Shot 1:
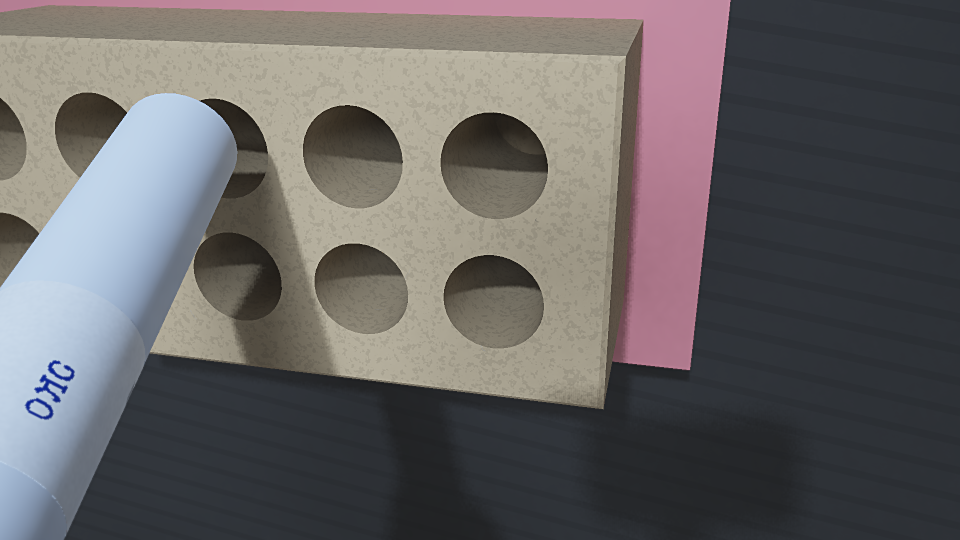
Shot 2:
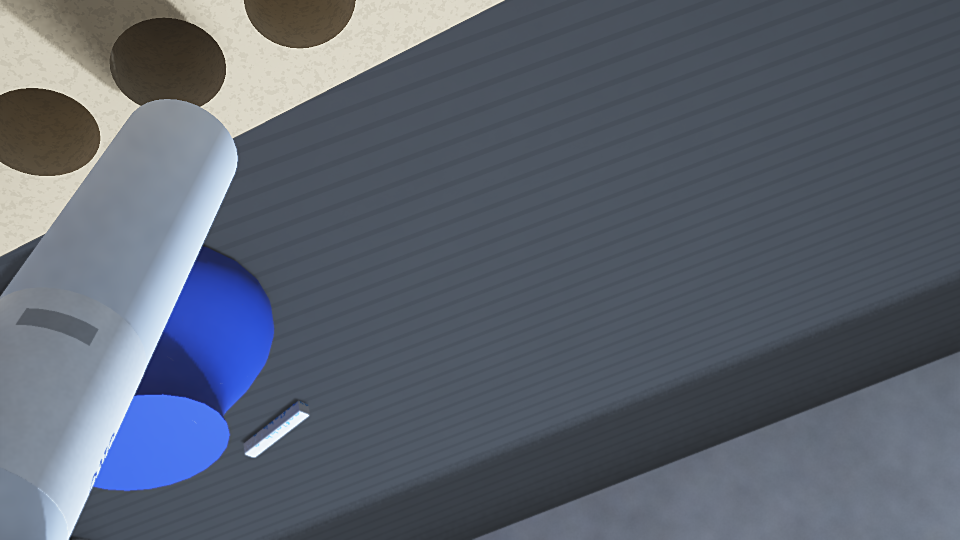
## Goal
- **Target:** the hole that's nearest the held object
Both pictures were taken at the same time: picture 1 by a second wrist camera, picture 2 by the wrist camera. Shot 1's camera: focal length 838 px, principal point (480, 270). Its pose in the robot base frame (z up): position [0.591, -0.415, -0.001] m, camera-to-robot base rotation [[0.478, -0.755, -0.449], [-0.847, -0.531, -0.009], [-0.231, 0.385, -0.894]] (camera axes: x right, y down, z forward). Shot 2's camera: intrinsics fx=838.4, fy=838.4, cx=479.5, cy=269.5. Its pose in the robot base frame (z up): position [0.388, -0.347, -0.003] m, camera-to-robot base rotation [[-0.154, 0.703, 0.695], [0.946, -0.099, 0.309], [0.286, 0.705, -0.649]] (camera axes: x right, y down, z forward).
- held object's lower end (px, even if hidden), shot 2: (182, 147)
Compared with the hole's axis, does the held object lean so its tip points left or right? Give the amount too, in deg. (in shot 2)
right, 18°
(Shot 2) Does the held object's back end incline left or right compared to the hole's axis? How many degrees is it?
left, 18°
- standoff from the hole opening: 19 mm
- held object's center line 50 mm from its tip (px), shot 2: (93, 300)
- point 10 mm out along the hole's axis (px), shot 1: (198, 161)
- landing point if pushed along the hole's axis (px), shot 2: (177, 95)
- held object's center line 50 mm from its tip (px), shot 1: (92, 294)
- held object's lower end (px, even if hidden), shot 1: (181, 142)
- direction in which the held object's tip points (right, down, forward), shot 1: [0.01, -0.62, 0.79]
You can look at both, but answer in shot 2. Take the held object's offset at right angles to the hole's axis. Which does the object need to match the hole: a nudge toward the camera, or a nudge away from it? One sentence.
It needs a nudge toward the camera.
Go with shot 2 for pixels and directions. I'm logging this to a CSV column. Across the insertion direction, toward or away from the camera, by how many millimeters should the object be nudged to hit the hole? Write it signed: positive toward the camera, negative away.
7
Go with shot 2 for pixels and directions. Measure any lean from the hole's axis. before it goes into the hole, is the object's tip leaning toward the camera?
no
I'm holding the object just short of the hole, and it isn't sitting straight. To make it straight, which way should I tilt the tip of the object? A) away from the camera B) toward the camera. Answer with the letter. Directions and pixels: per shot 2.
B
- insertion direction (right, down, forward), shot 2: [-0.29, -0.70, 0.65]
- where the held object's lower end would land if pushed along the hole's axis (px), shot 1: (227, 121)
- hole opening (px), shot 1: (220, 149)
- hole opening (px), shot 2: (169, 67)
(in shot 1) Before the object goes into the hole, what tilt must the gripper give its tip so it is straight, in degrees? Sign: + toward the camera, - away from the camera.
+5°
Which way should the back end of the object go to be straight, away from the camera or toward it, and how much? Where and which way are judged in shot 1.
Away from the camera, 5 degrees.
